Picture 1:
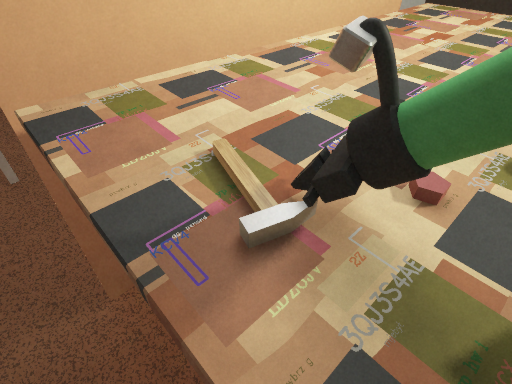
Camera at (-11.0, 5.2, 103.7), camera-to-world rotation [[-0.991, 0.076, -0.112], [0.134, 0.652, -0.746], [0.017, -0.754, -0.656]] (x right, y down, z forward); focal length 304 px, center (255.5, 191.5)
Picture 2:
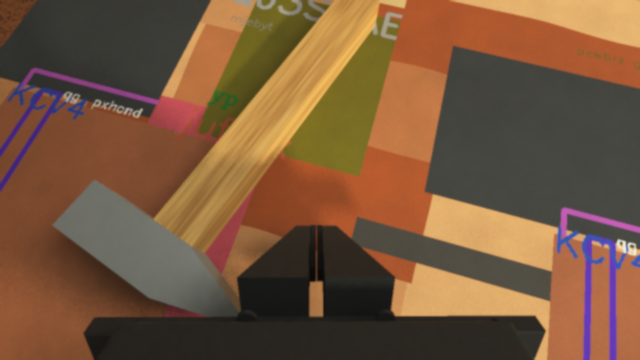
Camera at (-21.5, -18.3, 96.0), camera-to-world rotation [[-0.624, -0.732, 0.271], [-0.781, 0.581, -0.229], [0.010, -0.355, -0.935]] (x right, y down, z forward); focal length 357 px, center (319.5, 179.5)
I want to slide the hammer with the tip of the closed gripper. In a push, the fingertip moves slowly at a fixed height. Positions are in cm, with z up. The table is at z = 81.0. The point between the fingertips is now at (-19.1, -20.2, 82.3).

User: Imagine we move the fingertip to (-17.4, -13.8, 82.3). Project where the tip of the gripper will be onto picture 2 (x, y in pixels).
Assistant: (145, 305)

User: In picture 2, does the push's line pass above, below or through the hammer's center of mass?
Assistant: Below it

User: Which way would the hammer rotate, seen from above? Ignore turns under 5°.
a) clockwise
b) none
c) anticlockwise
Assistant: a

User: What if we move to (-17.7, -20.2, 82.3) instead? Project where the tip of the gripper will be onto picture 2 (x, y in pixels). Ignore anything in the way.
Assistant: (293, 202)

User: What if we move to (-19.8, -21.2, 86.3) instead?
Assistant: (357, 197)

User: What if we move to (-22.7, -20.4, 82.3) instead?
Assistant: (381, 304)

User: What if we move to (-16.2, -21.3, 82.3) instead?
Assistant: (292, 160)
